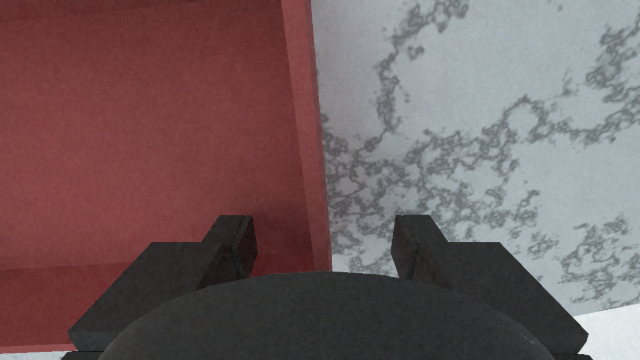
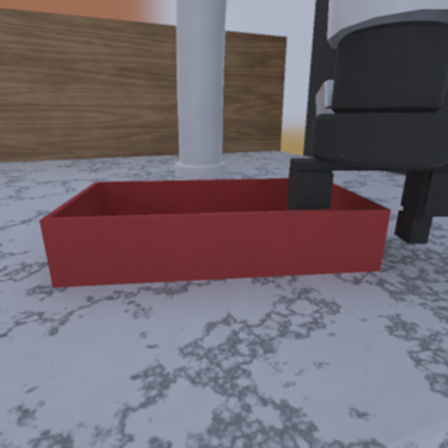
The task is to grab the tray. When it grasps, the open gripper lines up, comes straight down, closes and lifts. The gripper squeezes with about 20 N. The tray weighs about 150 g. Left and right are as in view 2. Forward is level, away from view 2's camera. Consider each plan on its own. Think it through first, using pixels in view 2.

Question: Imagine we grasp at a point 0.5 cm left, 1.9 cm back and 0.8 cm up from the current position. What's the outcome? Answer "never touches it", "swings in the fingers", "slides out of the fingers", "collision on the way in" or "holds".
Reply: Open fingertips: [325, 239] and [410, 238]
Their height above the table: 2.2 cm
Way in: a finger hits the tray at [308, 210].
Answer: collision on the way in

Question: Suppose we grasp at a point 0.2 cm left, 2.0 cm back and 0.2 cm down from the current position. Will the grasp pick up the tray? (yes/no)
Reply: Open fingertips: [330, 255] and [414, 254]
Their height above the table: 1.1 cm
Way in: a finger hits the tray at [314, 210].
Answer: no

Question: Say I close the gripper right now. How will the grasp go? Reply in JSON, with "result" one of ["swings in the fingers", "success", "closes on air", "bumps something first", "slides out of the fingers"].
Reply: Open fingertips: [323, 240] and [400, 239]
Their height above the table: 1.4 cm
Way in: clear.
The fingers overlap it by 2.9 cm from their tips.
Width at the pads: 0.5 cm
Once gripped, the pads press on it head-on.
Weight: about 150 g
Center of mass: [217, 228], 10.5 cm horizontally from the middle of where it's gripped
The pads can hold that.
Answer: {"result": "success"}

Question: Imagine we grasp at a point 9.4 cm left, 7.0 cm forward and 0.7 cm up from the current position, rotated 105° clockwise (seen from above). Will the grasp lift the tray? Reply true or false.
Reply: Open fingertips: [221, 212] and [234, 196]
Their height above the table: 2.1 cm
Way in: clear.
The fingers overlap it by 2.2 cm from their tips.
Width at the pads: 1.0 cm
Once gripped, the pads press on it head-on.
Weight: about 150 g
Center of mass: [217, 228], 5.5 cm horizontally from the middle of where it's gripped
The pads can hold that.
Answer: true

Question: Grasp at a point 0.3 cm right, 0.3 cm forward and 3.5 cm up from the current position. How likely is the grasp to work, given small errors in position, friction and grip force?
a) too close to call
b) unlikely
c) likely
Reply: Open fingertips: [332, 190] and [412, 189]
Their height above the table: 4.9 cm
Way in: clear.
Between the pads: nothing. They close 0.6 cm short of it.
Answer: b
